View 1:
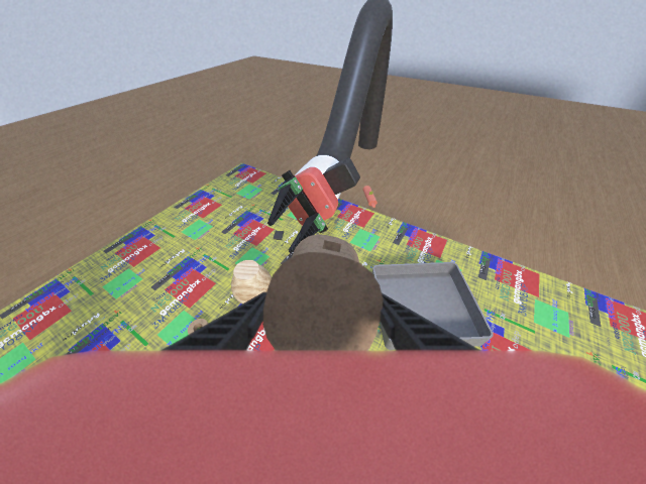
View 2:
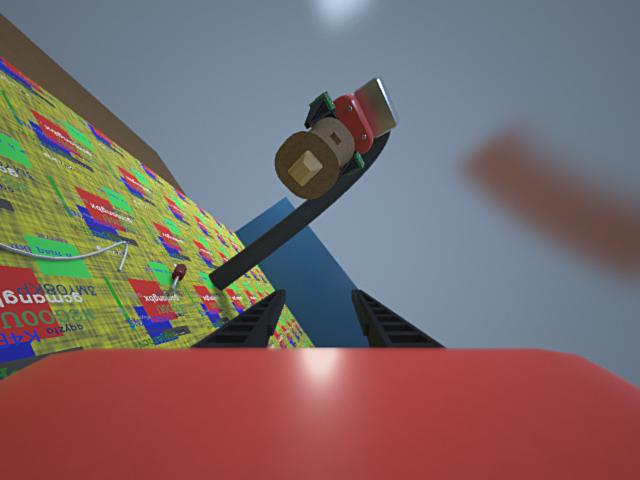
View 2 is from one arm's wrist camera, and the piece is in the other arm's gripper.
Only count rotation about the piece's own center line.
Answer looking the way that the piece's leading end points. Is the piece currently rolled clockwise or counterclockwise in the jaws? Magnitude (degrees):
13° clockwise
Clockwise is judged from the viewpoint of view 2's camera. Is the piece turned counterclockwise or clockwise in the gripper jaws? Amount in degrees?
13° counterclockwise
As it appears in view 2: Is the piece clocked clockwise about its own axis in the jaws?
no
